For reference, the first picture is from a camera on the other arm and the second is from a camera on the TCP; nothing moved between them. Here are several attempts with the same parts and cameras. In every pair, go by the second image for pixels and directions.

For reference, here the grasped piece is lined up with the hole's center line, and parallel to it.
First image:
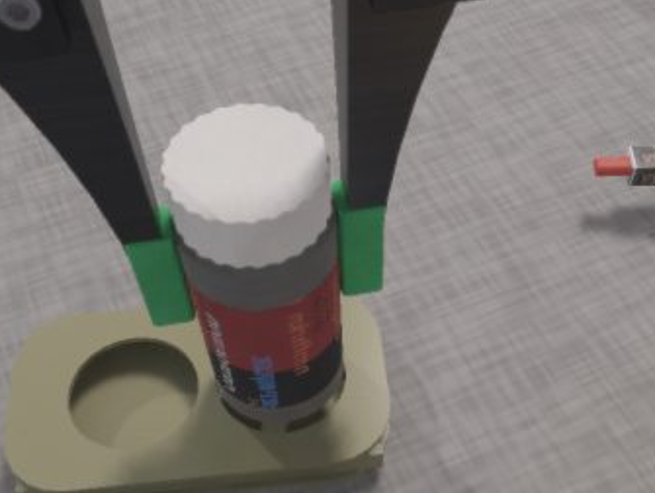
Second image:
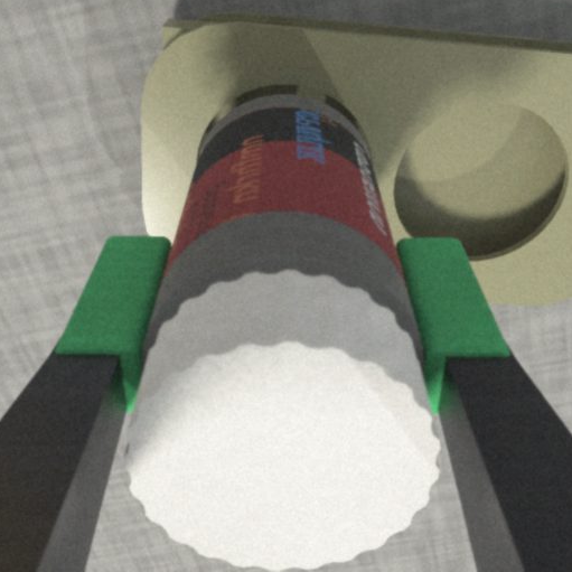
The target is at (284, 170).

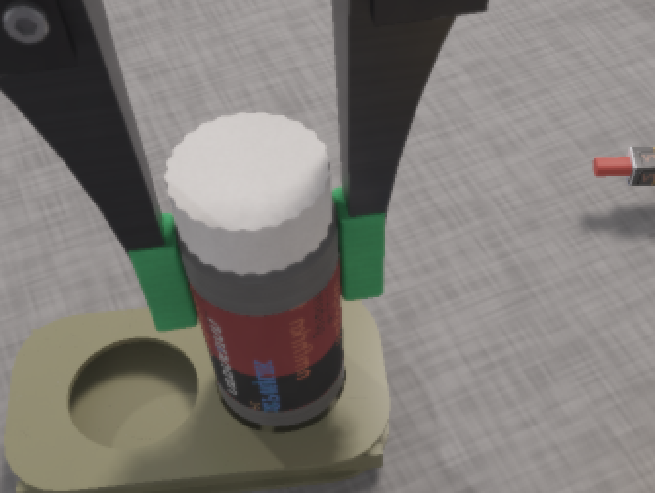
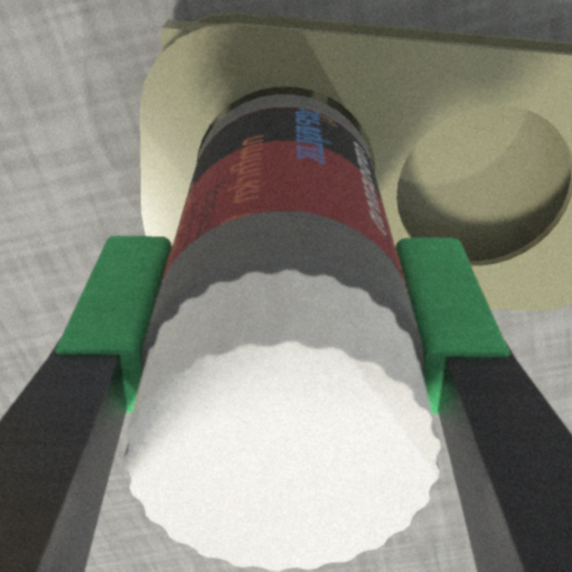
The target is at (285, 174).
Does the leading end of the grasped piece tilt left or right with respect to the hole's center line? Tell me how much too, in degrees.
0 deg

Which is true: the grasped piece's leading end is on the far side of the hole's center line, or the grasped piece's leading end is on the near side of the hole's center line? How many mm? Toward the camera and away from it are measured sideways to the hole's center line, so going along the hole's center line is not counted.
Far side, 0.3 mm

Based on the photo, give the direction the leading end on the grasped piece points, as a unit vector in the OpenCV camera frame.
[0.00, -0.49, 0.87]

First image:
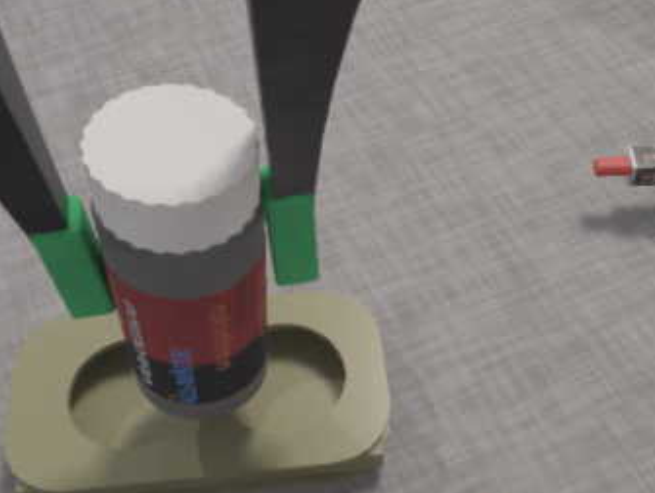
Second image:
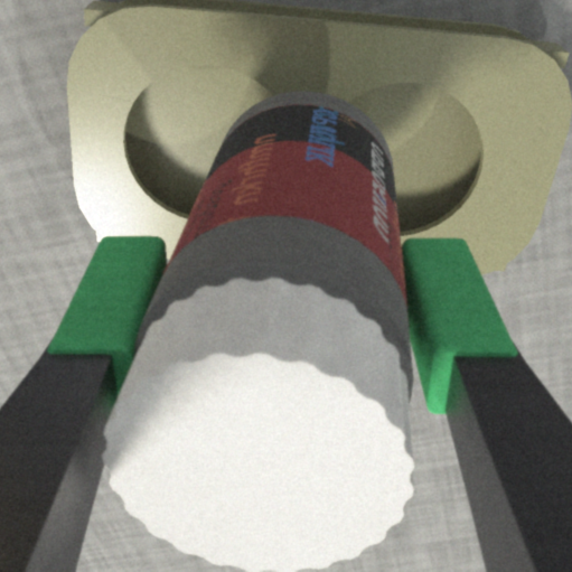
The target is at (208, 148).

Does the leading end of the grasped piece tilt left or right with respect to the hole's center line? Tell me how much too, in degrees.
Right, 5 deg

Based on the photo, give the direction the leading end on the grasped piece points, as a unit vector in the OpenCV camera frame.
[0.09, -0.51, 0.86]

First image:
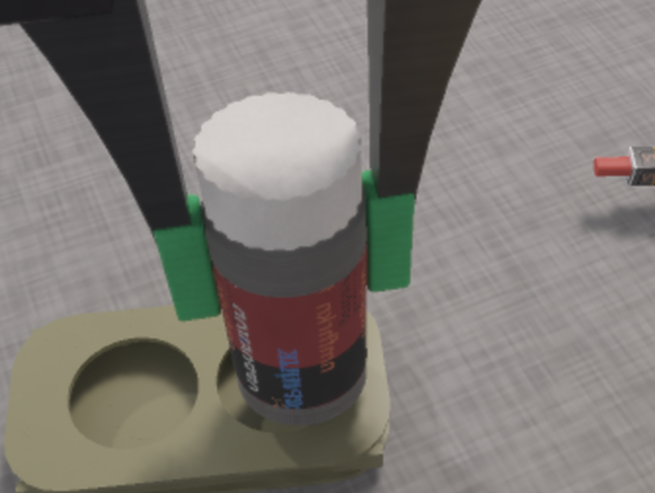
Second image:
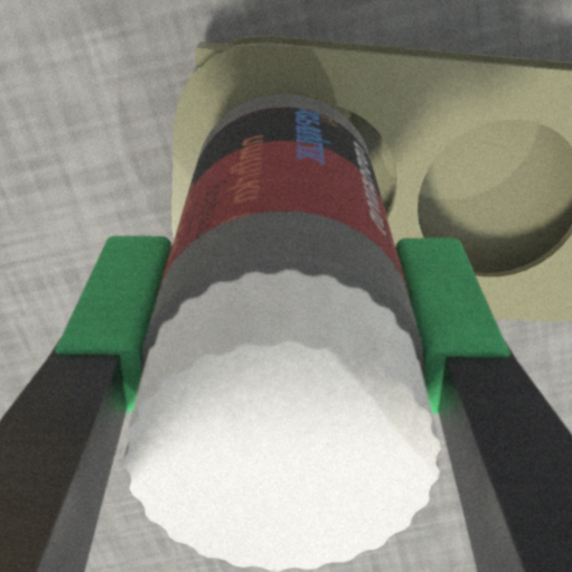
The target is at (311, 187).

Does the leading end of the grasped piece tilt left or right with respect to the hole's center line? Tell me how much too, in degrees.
Right, 1 deg

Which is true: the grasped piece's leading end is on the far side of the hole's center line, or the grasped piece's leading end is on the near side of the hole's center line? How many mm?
Near side, 4.4 mm

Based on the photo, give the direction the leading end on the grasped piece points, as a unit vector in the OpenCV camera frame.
[0.00, -0.49, 0.87]
